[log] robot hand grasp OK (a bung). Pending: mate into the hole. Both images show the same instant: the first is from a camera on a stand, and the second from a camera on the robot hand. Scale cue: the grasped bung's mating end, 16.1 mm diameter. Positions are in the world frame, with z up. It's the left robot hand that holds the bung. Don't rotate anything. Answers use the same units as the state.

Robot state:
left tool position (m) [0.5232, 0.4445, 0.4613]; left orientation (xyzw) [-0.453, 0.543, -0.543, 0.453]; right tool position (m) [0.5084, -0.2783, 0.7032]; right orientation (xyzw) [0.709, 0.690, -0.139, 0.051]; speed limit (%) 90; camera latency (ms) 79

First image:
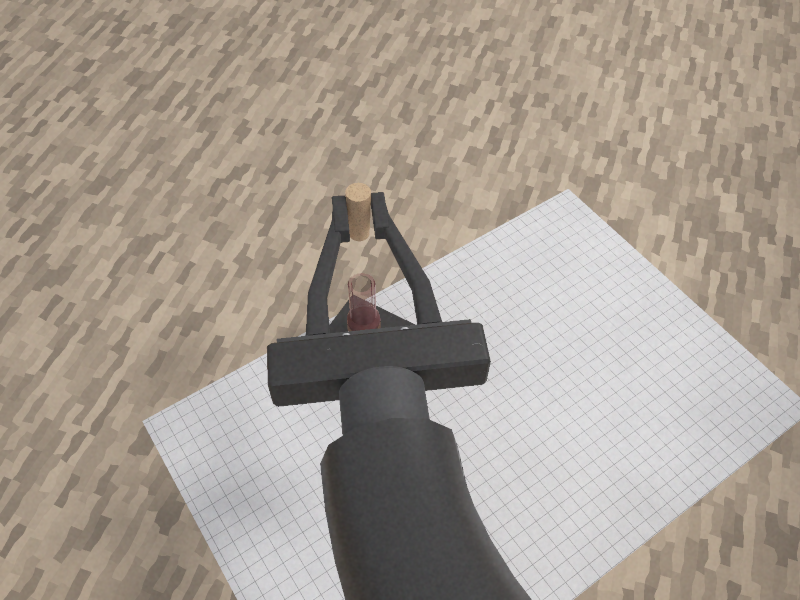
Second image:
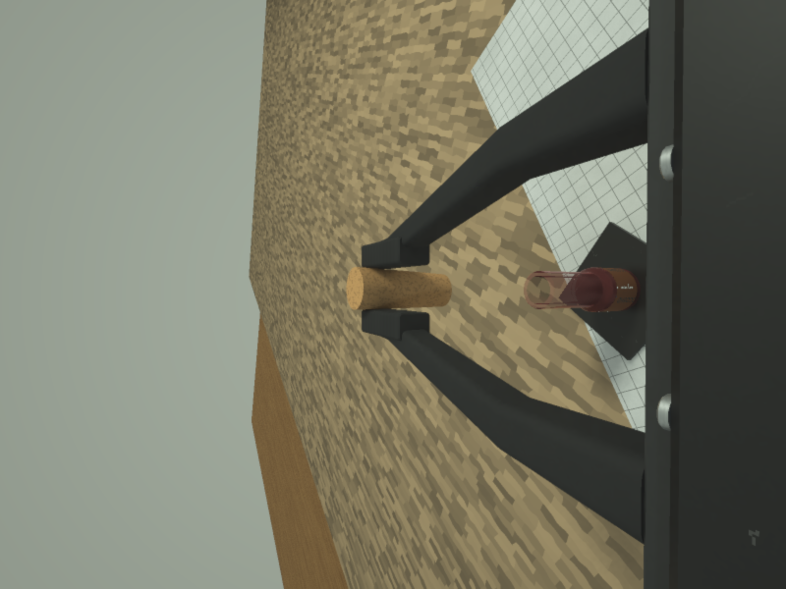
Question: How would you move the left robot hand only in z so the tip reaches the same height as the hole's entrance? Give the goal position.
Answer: [0.5232, 0.4445, 0.3838]
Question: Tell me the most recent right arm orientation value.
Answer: [0.709, 0.690, -0.139, 0.051]
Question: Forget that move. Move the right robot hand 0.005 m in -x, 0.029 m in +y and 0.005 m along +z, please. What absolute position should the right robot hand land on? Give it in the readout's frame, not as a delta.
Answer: [0.5034, -0.2493, 0.7082]
